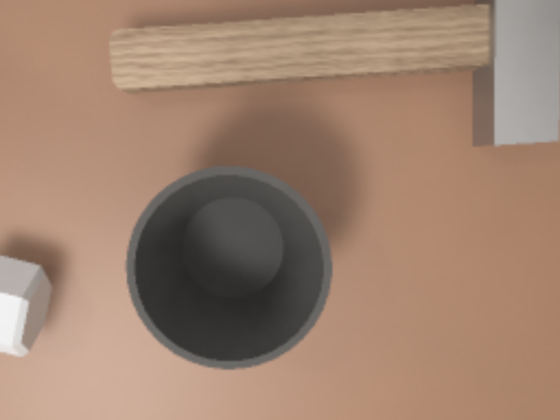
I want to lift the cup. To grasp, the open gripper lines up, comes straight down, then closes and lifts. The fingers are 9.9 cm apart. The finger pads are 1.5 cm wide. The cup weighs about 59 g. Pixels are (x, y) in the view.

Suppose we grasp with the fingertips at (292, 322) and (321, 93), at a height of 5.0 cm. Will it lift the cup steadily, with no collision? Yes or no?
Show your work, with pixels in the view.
Way in: a finger hits the cup at (301, 340).
Answer: No
